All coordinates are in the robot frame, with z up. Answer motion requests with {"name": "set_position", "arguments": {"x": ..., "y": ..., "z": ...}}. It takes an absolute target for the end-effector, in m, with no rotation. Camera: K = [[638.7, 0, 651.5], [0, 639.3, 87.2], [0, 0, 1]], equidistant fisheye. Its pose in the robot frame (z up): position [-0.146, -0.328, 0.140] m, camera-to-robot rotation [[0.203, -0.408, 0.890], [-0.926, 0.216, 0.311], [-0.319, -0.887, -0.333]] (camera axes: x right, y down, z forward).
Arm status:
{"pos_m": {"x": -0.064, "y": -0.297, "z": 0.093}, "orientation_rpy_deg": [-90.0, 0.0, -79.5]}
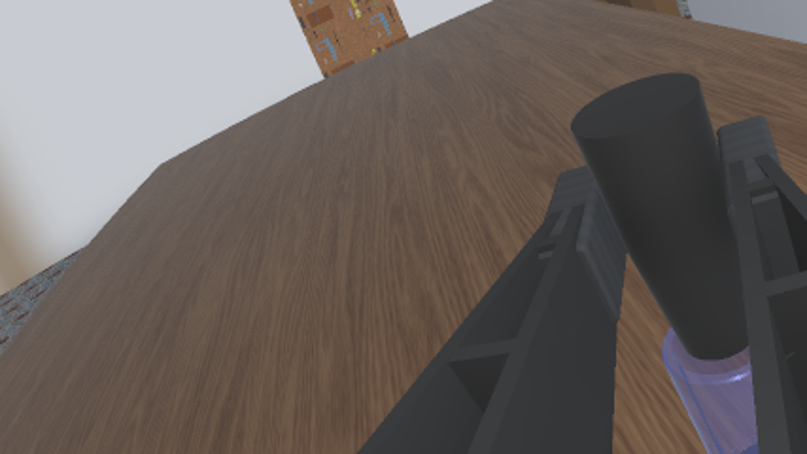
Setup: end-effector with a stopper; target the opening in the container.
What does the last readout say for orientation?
[-90.0, 0.0, -79.5]
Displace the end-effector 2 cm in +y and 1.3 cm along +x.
{"name": "set_position", "arguments": {"x": -0.051, "y": -0.277, "z": 0.093}}
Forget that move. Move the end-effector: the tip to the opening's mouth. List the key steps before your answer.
Now at {"x": -0.064, "y": -0.297, "z": 0.093}
Move by {"x": 0.000, "y": 0.000, "z": -0.001}
x: -0.064 + 0.000 = -0.064
y: -0.297 + 0.000 = -0.297
z: 0.093 - 0.001 = 0.092
Answer: {"name": "set_position", "arguments": {"x": -0.064, "y": -0.297, "z": 0.092}}
